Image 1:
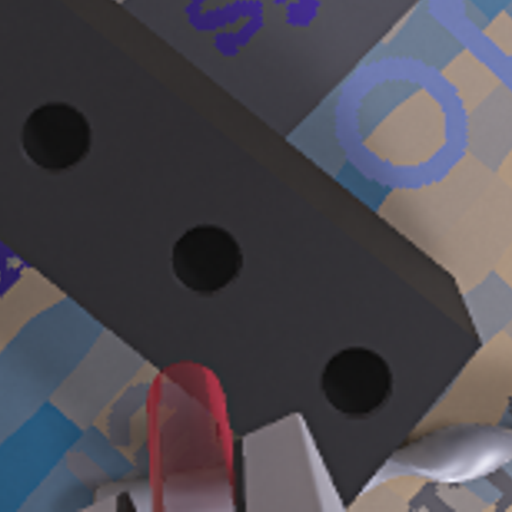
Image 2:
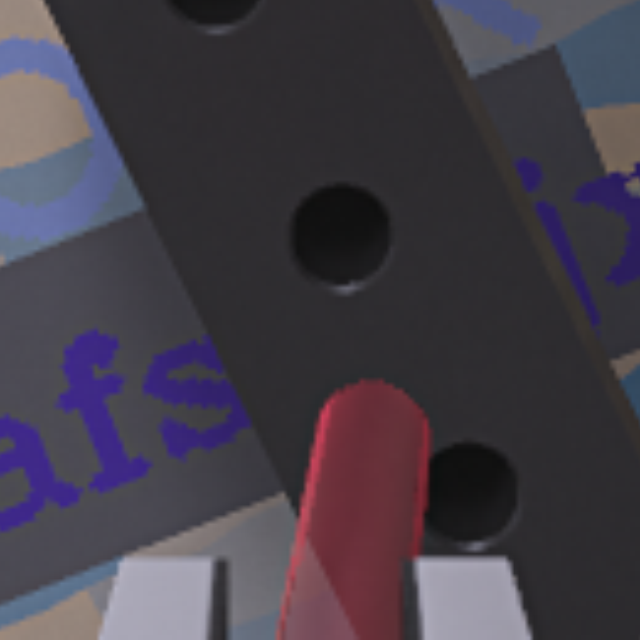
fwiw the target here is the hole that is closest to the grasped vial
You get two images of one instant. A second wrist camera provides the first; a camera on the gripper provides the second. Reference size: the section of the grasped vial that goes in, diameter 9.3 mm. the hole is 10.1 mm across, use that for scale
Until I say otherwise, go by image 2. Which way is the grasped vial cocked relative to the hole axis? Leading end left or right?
Right
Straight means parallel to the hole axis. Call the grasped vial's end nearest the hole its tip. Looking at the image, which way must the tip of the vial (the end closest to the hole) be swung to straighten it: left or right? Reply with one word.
left
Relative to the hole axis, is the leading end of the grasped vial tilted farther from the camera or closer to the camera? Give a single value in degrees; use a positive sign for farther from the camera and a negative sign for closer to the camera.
-3
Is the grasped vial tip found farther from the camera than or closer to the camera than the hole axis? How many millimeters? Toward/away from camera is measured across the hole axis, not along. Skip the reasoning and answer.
Farther, 0.2 mm
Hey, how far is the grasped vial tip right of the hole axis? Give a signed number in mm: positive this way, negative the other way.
2.1
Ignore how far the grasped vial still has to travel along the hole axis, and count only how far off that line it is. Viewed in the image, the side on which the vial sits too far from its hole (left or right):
Right
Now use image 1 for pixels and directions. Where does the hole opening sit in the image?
[205, 260]
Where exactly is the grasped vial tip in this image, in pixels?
[185, 398]
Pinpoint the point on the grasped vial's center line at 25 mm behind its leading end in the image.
[195, 486]
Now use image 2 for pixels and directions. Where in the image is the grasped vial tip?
[374, 431]
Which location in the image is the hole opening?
[341, 237]
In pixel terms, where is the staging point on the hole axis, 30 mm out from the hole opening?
[346, 363]
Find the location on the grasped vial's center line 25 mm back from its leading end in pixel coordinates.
[347, 615]
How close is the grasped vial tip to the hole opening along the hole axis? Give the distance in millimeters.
42.8 mm
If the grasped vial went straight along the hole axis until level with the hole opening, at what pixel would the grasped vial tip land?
[362, 238]
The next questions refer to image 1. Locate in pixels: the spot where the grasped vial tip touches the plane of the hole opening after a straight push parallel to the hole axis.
[192, 265]
